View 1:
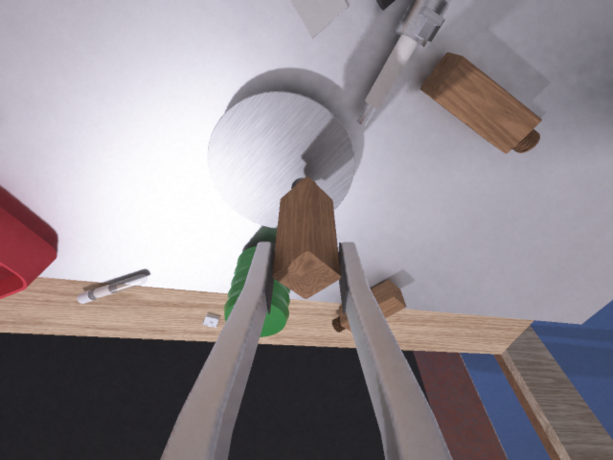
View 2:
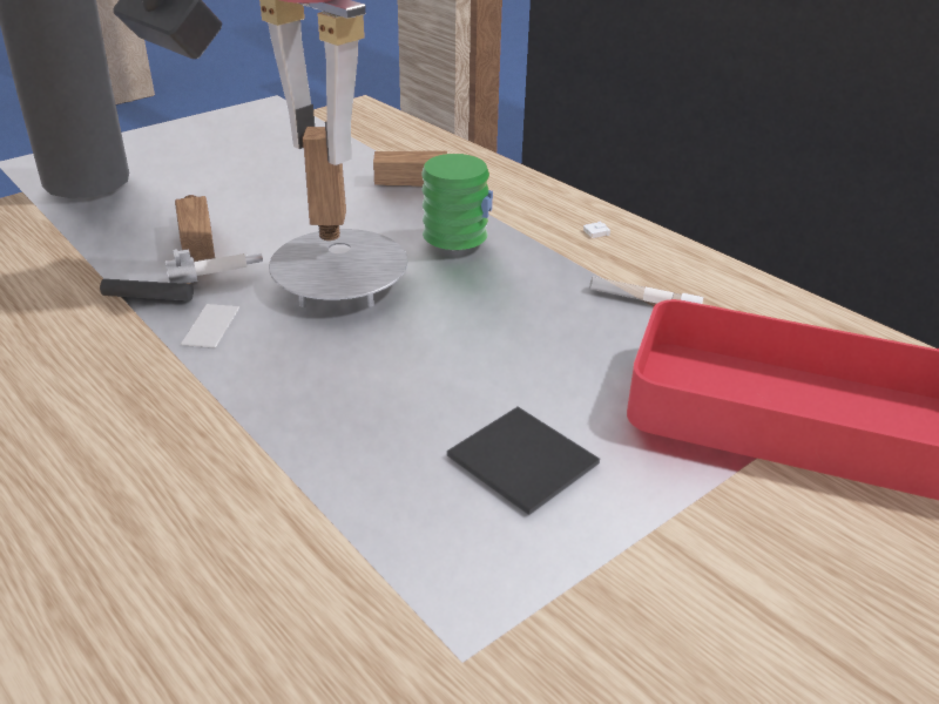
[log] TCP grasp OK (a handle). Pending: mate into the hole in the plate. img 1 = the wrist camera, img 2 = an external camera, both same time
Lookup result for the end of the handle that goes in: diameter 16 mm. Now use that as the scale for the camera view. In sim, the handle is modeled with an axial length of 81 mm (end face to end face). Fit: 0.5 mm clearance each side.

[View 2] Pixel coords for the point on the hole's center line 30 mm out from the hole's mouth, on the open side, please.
(336, 212)
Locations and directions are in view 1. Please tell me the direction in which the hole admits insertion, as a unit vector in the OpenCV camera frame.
[0.00, -0.61, 0.79]
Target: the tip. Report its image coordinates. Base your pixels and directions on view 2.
(329, 236)
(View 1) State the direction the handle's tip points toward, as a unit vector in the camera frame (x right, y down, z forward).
[0.00, -0.61, 0.79]
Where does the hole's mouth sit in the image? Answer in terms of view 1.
(302, 188)
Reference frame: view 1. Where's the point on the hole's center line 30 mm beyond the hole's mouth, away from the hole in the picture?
(302, 210)
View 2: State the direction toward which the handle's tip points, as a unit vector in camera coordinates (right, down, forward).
[-0.02, 0.81, 0.58]
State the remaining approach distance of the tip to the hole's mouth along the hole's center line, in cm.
1.1 cm
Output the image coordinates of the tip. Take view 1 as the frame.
(306, 188)
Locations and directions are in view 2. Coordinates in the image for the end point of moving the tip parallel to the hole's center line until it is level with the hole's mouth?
(330, 249)
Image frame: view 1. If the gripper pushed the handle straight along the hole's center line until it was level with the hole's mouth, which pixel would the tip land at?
(306, 180)
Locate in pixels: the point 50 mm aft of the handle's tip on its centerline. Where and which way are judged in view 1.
(306, 233)
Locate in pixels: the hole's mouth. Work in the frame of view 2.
(339, 247)
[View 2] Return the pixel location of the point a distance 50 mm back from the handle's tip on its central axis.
(324, 174)
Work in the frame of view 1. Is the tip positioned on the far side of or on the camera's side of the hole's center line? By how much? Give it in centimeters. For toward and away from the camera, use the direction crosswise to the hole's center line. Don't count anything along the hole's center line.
Camera's side, 0.6 cm
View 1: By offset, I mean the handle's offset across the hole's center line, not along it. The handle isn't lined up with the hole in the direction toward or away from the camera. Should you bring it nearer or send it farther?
Farther
